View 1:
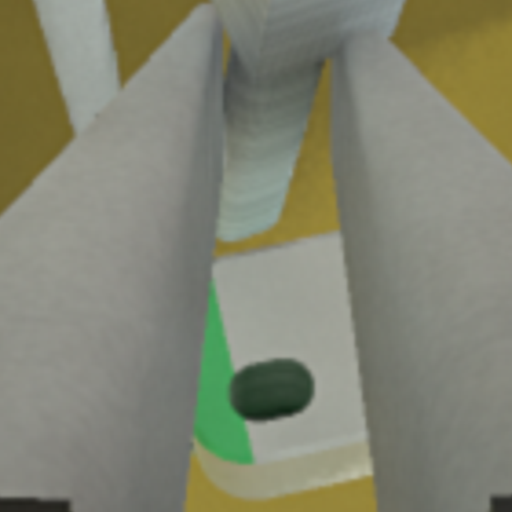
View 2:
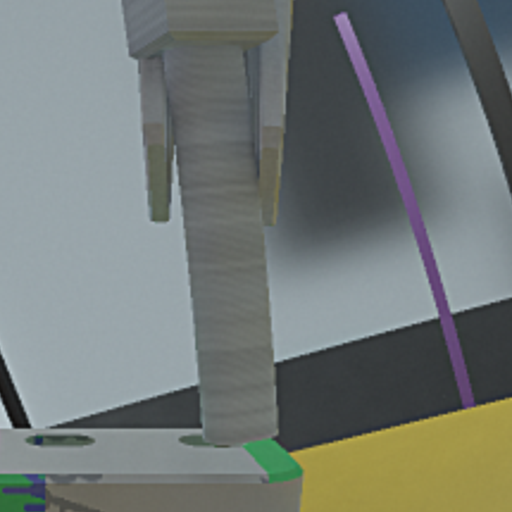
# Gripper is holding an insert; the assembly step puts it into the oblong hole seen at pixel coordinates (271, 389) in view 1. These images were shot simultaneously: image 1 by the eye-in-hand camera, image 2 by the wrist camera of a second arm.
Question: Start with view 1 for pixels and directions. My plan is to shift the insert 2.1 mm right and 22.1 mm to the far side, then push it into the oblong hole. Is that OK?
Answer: No. That move goes the wrong way. Swing the insert's back end 7° left, pivoting on its leading end. Roll it 12° clockwise, as seen from its back end. Move the insert 2.1 mm right and 22.1 mm to the near side. Then guide it straight in.

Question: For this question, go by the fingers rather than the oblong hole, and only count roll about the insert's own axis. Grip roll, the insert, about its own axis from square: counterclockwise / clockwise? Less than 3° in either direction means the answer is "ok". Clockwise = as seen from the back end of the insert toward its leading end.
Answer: counterclockwise

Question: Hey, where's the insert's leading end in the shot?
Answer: (241, 211)

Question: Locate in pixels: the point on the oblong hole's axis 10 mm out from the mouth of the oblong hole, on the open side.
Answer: (270, 369)

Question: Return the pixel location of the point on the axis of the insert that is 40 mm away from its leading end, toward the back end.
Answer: (277, 54)

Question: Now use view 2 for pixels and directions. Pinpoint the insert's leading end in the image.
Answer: (240, 435)

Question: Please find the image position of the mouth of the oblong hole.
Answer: (212, 440)

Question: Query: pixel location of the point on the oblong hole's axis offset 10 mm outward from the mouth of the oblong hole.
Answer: (215, 377)

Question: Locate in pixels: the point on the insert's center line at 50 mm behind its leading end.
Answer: (202, 47)

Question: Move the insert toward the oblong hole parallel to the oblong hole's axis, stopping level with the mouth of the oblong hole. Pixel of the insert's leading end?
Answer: (237, 481)

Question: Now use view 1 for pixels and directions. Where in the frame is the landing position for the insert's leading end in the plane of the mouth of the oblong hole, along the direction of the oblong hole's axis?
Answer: (243, 229)

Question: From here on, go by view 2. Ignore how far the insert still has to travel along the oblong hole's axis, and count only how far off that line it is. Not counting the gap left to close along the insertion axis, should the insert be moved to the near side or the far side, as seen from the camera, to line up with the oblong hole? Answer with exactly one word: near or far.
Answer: far
